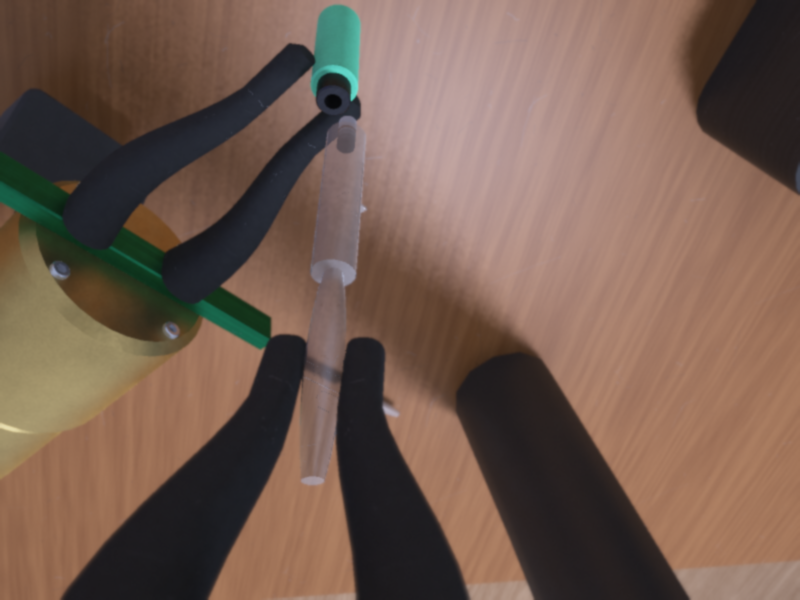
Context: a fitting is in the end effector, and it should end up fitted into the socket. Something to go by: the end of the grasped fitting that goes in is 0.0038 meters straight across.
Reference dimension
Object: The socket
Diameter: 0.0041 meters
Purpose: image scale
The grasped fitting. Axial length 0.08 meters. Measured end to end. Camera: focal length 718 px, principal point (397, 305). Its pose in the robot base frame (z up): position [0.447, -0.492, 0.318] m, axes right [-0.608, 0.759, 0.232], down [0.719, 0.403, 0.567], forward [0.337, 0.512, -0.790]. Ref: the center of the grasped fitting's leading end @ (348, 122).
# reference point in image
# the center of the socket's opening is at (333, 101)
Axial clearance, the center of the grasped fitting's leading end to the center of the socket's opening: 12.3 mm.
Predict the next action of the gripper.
Swing the fitting's rear end 4° toward the camera, pivoting on its tip. Shift the fitting 3.6 mm left and 3.9 mm away from the camera. Then guide it straight in.
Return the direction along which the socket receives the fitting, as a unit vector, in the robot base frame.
[-0.34, 0.00, -0.94]
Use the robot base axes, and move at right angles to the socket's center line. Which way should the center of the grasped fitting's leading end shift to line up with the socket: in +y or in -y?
-y
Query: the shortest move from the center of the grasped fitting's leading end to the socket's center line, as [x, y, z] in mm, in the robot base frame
[4.9, -0.8, -1.8]
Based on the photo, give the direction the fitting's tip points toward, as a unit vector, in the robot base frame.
[-0.41, -0.02, -0.91]
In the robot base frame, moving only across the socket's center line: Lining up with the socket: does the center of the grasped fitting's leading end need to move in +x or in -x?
+x
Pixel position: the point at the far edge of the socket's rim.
(332, 109)
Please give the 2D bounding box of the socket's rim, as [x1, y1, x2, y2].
[324, 93, 342, 109]
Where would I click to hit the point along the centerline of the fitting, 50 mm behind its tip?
(328, 316)
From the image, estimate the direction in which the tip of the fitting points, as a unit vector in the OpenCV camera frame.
[0.03, -0.82, 0.57]
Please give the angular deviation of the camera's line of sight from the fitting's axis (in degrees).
41°
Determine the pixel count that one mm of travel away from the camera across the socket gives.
3.7
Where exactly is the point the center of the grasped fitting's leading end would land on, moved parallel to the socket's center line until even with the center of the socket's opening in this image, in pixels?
(349, 88)
